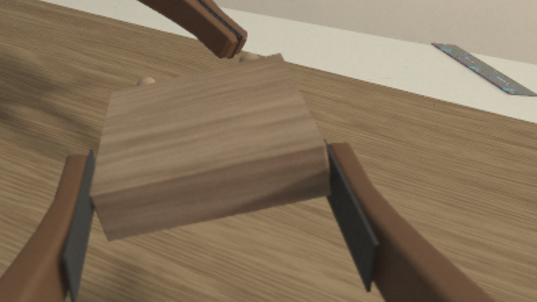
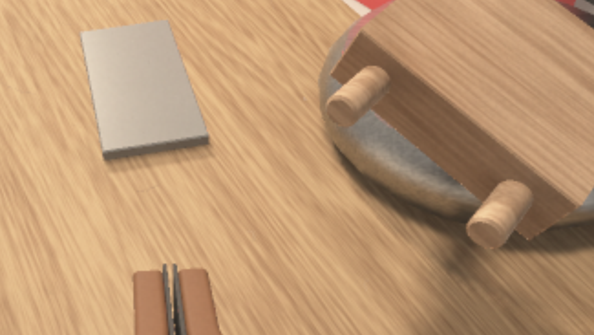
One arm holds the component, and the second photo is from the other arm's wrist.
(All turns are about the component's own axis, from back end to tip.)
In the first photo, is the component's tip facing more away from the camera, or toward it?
Away
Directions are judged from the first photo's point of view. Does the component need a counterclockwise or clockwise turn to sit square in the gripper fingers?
Clockwise
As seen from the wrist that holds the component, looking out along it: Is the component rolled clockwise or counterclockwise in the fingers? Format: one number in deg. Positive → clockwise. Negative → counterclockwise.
-12
